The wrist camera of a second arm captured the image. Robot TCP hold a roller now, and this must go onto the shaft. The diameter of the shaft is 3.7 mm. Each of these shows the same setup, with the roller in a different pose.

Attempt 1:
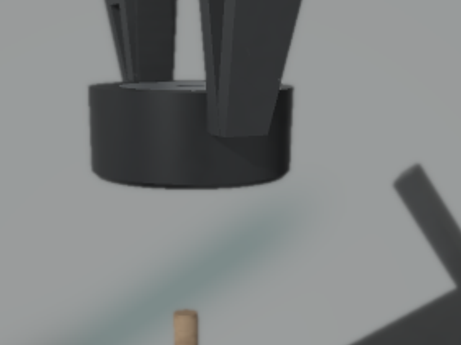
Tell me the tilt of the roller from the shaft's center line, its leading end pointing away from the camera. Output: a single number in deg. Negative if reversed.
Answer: 3
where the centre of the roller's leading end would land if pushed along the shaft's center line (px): (192, 312)
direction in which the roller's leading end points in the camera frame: [0.00, 0.93, 0.37]
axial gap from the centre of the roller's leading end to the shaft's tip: 20.5 mm

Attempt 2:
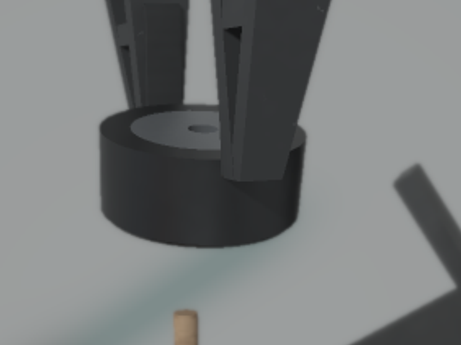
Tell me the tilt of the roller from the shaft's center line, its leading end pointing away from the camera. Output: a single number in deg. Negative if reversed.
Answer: 12
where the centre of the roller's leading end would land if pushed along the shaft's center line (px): (200, 314)
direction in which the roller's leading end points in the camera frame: [-0.04, 0.86, 0.51]
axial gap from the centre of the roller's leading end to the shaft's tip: 15.2 mm

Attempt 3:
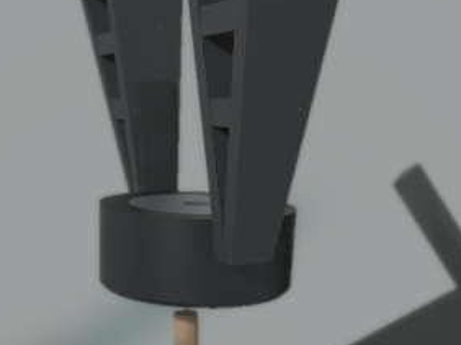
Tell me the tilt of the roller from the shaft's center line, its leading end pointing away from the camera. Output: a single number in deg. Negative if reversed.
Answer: 0
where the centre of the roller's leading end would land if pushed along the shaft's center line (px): (194, 314)
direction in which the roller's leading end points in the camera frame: [-0.04, 0.95, 0.32]
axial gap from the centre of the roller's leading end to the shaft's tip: 4.5 mm

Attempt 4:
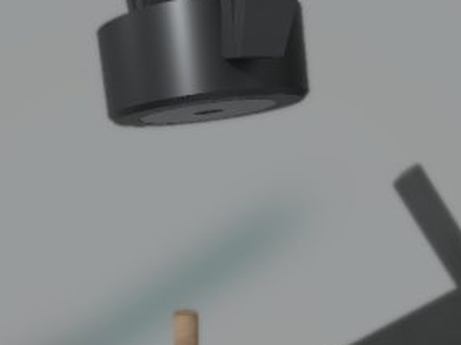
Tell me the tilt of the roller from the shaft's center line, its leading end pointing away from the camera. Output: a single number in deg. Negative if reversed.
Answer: -8
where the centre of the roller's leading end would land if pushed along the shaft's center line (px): (210, 312)
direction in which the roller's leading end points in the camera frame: [0.12, 0.98, 0.18]
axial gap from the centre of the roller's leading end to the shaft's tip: 28.8 mm

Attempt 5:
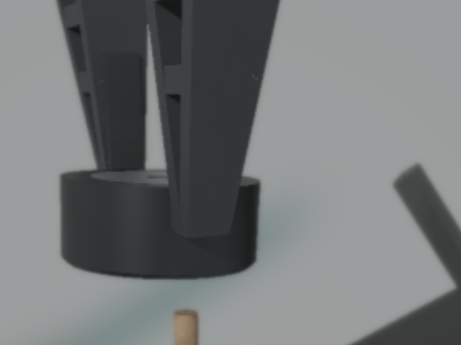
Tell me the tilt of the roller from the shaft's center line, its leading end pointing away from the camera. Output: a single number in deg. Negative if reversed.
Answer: -1
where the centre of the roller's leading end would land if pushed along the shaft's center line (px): (160, 316)
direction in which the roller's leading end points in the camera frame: [-0.03, 0.95, 0.30]
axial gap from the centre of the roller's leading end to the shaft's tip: 8.3 mm

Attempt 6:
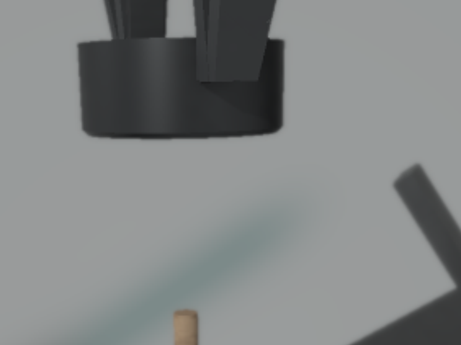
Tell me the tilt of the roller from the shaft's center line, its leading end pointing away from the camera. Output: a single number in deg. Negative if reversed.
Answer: 0
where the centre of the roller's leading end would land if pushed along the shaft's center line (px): (185, 312)
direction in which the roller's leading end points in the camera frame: [0.02, 0.95, 0.32]
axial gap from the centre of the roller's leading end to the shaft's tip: 26.0 mm

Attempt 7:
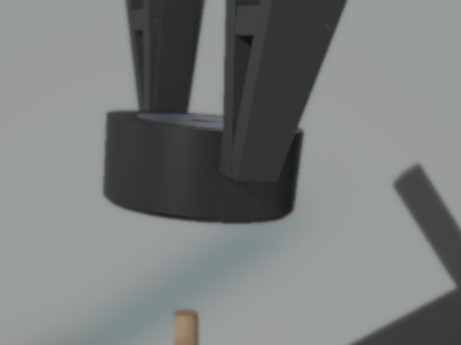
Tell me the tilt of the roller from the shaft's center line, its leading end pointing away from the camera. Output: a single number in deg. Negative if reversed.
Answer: 2
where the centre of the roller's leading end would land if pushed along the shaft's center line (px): (199, 307)
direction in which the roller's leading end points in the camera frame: [-0.08, 0.93, 0.35]
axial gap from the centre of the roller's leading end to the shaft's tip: 15.7 mm

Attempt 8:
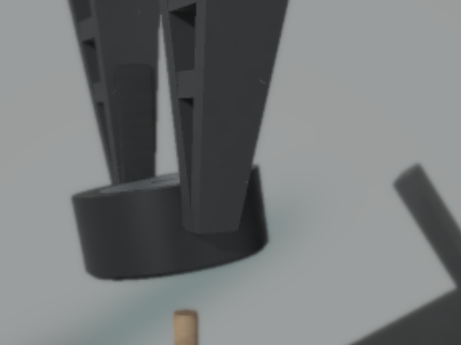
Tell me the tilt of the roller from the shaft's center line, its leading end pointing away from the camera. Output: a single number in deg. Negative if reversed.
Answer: -2
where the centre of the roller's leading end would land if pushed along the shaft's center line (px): (178, 306)
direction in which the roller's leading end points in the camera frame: [0.16, 0.95, 0.28]
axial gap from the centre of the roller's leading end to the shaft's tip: 7.3 mm
